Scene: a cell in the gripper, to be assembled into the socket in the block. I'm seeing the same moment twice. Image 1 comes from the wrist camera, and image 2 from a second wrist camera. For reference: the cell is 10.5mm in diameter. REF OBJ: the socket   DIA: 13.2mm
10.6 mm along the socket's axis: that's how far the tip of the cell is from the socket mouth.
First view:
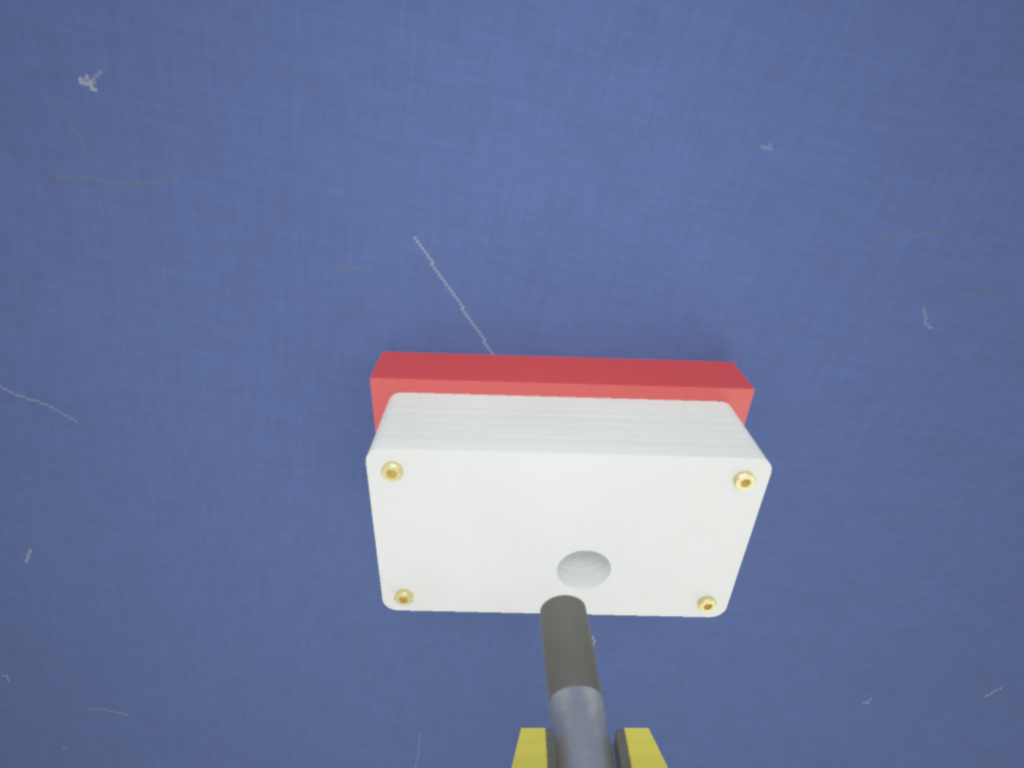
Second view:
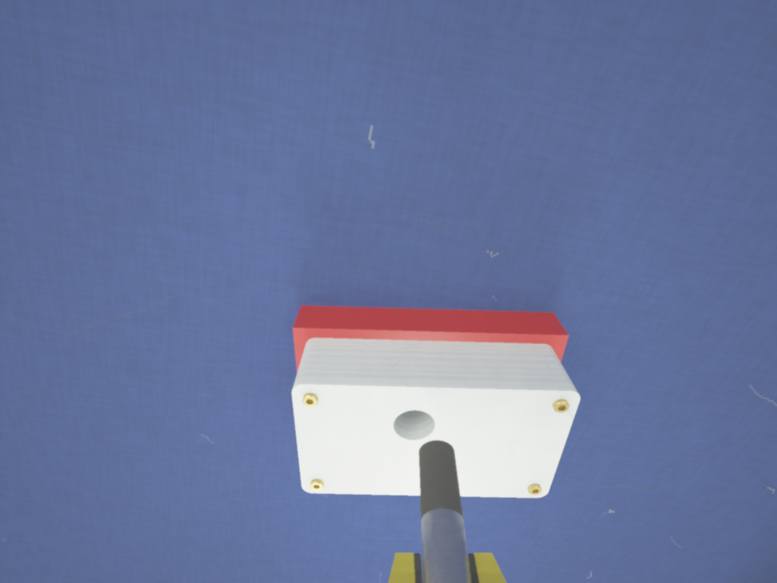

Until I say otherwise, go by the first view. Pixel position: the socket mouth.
(583, 570)

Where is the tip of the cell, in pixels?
(562, 609)

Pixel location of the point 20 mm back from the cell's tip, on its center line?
(575, 697)

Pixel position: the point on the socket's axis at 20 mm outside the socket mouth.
(594, 645)

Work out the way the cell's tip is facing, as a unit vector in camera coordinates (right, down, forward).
[-0.04, -0.48, 0.88]

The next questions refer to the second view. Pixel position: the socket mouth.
(414, 425)

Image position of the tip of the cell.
(436, 451)

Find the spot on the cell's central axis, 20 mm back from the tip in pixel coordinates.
(441, 517)

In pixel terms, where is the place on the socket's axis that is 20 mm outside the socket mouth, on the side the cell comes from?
(418, 482)

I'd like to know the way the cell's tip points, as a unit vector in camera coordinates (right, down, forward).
[0.04, -0.48, 0.88]

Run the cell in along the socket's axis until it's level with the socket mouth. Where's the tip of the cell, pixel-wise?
(433, 423)

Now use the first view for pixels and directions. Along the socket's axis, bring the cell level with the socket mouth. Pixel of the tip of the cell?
(559, 572)

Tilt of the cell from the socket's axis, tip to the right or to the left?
Left

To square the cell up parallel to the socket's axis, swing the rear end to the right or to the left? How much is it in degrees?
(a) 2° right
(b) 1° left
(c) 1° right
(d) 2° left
d

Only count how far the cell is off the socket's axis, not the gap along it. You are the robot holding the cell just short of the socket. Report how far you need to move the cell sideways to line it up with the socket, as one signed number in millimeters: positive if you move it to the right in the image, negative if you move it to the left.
+6.0 mm

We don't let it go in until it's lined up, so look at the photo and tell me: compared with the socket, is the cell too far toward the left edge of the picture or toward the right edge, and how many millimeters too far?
Toward the left edge, 6.0 mm

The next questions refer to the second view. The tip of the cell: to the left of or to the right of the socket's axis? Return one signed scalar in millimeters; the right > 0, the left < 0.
6.0

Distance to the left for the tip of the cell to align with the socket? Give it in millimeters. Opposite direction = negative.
6.0
